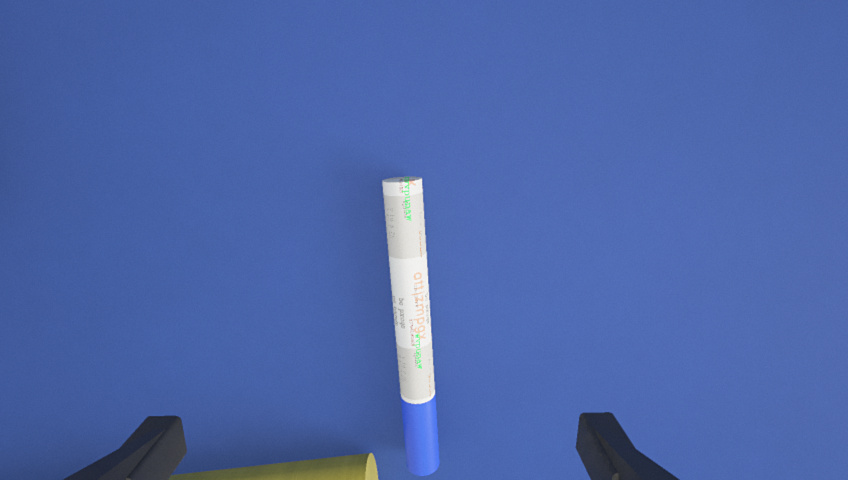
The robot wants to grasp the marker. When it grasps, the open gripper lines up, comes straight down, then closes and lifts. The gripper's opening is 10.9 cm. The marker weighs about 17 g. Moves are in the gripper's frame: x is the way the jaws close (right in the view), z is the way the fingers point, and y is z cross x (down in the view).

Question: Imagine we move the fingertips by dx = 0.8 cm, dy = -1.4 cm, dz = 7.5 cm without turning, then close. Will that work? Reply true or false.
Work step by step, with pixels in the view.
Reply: Open fingertips: (287, 286) and (536, 285)
Their height above the table: 0.7 cm
Way in: clear.
The fingers overlap it by 0.9 cm from their tips.
Width at the pads: 1.5 cm
Once gripped, the pads press on it head-on.
Weight: about 17 g
Center of mass: (413, 335), 2.3 cm horizontally from the middle of where it's gripped
The pads can hold that.
Answer: true
